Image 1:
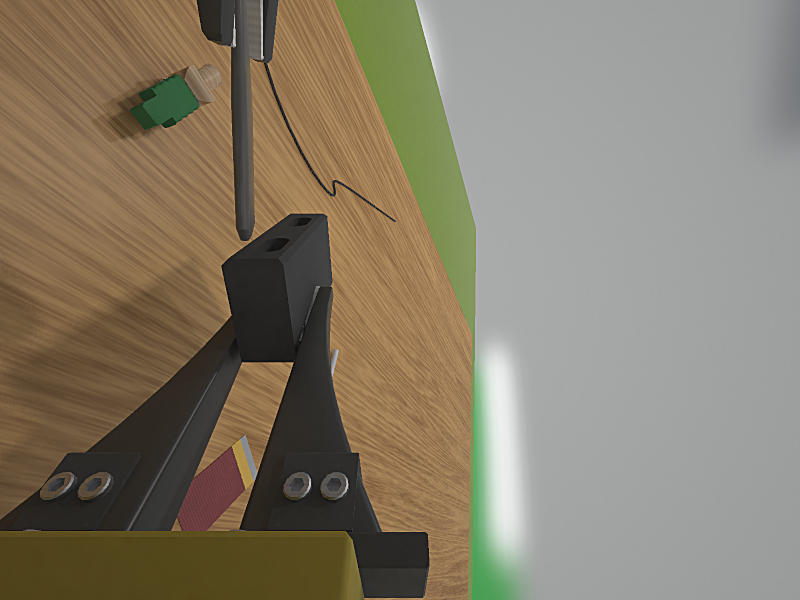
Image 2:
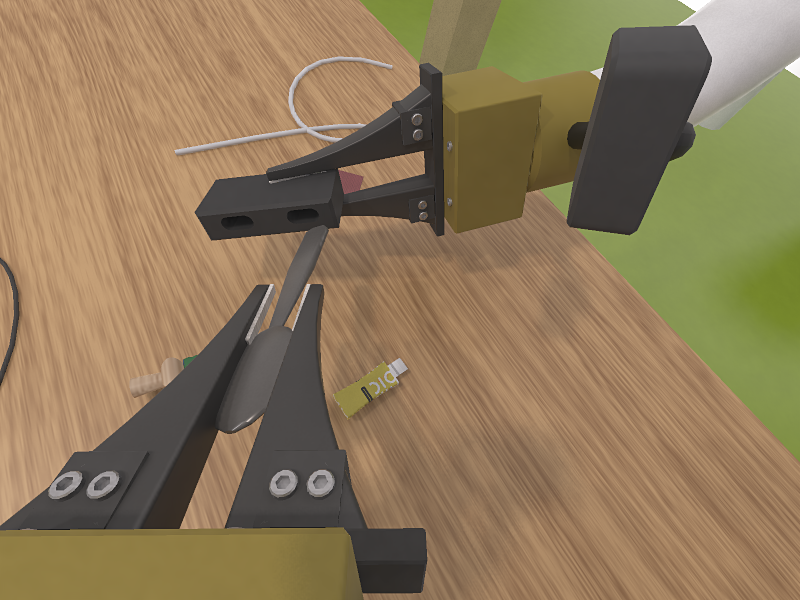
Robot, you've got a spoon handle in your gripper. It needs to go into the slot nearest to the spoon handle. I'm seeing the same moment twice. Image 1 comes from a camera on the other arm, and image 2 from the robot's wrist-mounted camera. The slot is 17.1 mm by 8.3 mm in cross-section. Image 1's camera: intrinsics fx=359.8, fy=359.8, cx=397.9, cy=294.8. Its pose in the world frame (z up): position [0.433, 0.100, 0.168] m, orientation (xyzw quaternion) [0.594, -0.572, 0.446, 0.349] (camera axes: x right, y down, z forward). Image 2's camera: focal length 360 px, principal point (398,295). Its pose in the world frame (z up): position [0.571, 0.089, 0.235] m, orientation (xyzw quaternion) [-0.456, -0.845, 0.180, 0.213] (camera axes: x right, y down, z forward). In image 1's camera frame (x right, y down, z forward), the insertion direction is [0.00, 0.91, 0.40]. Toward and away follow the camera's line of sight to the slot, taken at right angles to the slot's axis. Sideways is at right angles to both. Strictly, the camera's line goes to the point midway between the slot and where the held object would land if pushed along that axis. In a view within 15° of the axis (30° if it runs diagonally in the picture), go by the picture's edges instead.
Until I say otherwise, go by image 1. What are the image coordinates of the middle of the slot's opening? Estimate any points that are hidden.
(273,244)
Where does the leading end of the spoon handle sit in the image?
(246,237)
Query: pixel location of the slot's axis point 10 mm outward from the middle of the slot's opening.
(269,214)
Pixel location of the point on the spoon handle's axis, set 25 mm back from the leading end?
(243,153)
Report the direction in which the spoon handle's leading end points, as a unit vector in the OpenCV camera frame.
[-0.12, 0.93, 0.35]
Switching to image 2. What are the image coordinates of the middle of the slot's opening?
(302,216)
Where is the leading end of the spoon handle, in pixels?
(318,228)
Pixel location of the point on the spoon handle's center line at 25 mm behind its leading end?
(307,254)
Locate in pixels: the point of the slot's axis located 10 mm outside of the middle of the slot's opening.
(299,227)
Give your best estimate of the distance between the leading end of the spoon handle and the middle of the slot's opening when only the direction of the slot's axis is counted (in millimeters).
4
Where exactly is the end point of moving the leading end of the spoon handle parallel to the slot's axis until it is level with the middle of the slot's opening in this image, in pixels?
(319,223)
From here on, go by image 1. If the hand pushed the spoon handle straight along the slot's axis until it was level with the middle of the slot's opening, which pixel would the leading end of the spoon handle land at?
(248,251)
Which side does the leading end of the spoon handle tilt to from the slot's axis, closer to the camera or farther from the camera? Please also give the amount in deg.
0°
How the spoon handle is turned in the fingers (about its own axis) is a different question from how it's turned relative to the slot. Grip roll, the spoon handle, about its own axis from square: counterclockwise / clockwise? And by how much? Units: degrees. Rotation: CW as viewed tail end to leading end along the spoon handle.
18° counterclockwise
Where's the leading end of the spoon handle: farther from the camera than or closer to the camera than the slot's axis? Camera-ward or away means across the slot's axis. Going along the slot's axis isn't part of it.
closer
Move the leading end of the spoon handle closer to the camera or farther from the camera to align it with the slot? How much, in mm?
5 mm farther
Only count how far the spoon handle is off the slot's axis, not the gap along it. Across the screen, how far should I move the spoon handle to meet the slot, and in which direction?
8 mm to the right
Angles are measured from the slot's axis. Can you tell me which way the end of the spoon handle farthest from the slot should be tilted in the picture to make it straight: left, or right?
Left
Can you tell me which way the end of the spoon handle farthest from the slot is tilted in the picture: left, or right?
Right
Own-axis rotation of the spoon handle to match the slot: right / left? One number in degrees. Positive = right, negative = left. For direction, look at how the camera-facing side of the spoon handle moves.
-12
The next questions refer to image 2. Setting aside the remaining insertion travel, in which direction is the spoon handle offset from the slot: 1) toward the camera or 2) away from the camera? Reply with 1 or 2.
2
